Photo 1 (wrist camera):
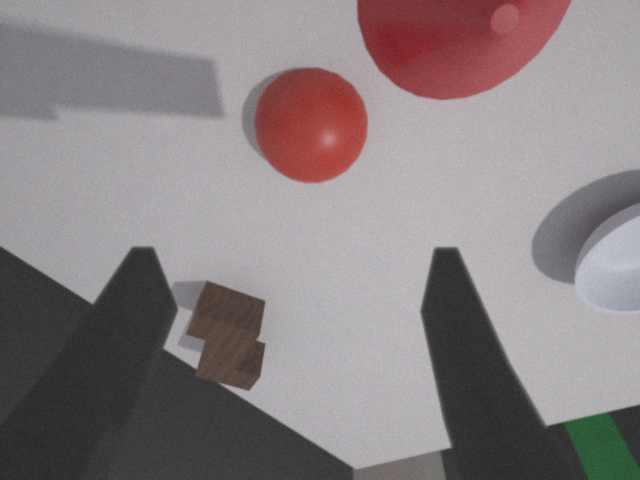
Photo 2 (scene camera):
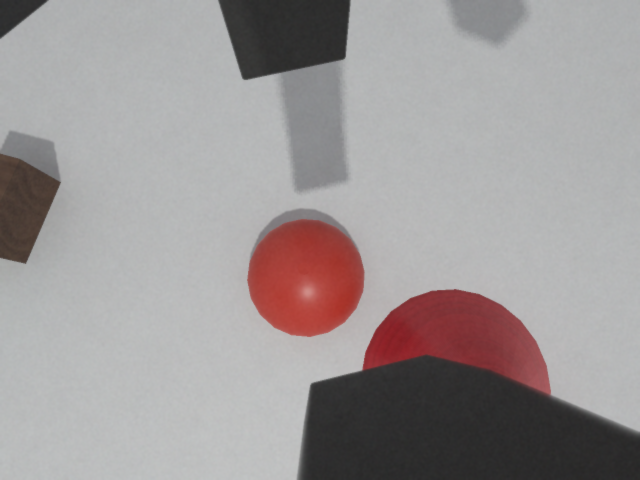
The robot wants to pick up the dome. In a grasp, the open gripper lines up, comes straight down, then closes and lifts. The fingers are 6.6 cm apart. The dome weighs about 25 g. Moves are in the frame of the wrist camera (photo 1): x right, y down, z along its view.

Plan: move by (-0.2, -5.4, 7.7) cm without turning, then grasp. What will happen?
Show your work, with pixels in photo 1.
Open fingertips: (229, 144) and (375, 142)
Their height above the table: 1.7 cm
Way in: clear.
The fingers overlap it by 1.0 cm from their tips.
They meet a corner or a slope.
That's too steep for friction to hold.
Answer: It slips out of the fingers as they lift.
